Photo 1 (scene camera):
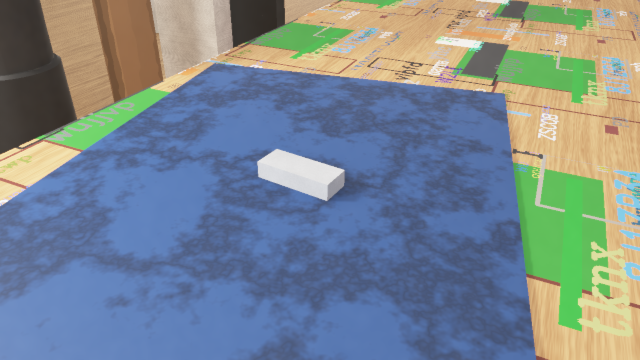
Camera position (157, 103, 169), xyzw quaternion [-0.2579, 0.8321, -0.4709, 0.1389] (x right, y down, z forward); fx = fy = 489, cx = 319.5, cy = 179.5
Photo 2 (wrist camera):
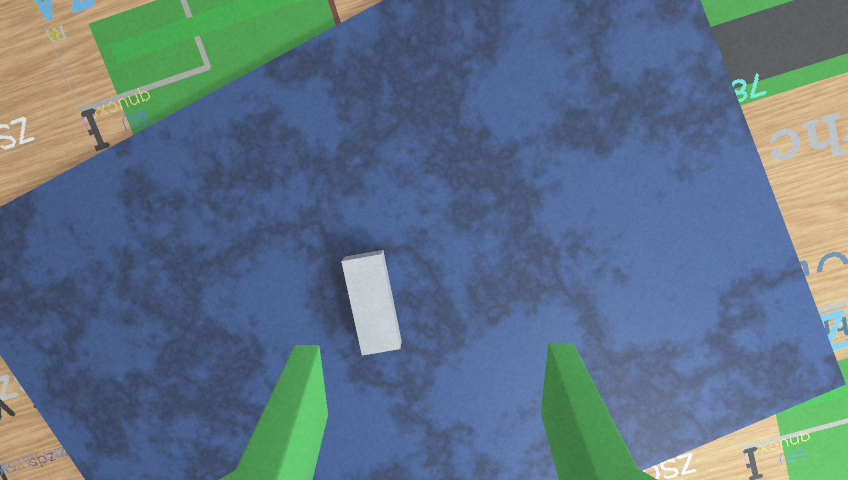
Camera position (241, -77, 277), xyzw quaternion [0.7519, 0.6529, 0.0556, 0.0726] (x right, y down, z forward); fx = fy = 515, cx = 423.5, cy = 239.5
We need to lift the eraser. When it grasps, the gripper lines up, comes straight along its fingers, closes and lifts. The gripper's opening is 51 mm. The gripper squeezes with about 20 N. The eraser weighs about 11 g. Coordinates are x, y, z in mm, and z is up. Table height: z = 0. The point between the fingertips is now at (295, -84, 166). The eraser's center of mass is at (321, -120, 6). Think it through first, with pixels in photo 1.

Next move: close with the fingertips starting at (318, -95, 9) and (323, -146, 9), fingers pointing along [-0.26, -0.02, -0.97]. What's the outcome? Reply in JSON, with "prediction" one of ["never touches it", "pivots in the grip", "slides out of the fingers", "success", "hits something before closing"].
Open fingertips: (280, 186) and (320, 152)
Their height above the table: 9 mm
Way in: clear.
The fingers overlap it by 5 mm from their tips.
Width at the pads: 21 mm
Once gripped, the pads press on it head-on.
Weight: about 11 g
Center of mass: (300, 173)
The pads can hold that.
Answer: {"prediction": "success"}
